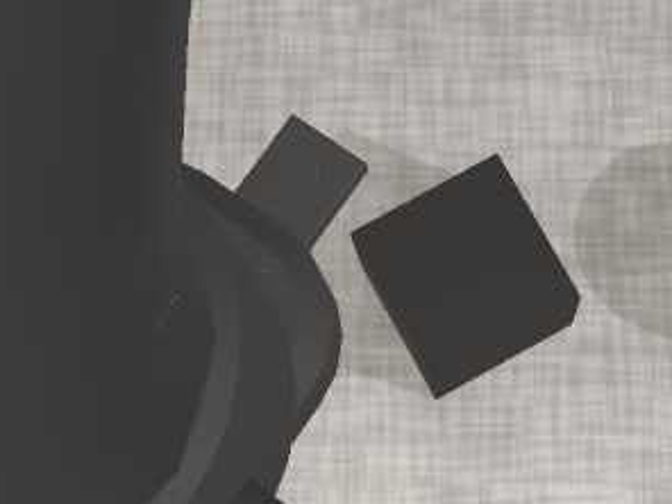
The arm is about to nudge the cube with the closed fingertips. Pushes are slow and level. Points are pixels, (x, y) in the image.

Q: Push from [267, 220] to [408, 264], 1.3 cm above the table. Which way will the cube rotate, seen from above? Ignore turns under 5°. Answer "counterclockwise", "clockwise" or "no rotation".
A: no rotation
